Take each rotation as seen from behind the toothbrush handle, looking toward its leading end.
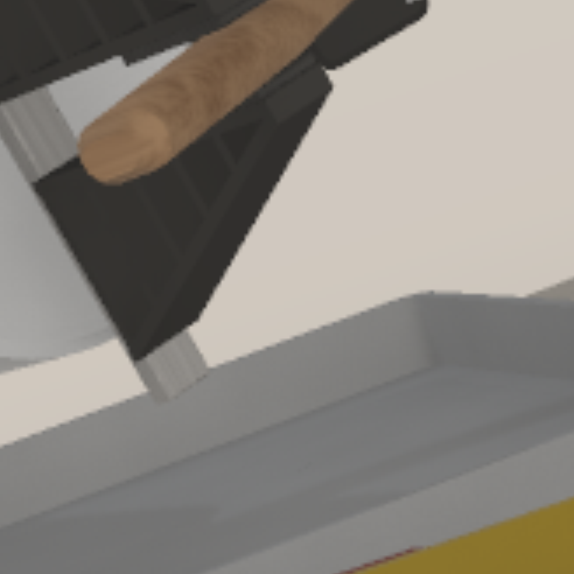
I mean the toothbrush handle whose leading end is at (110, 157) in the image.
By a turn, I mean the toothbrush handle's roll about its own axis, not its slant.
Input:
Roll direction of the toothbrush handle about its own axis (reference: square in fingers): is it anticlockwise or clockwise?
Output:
Anticlockwise
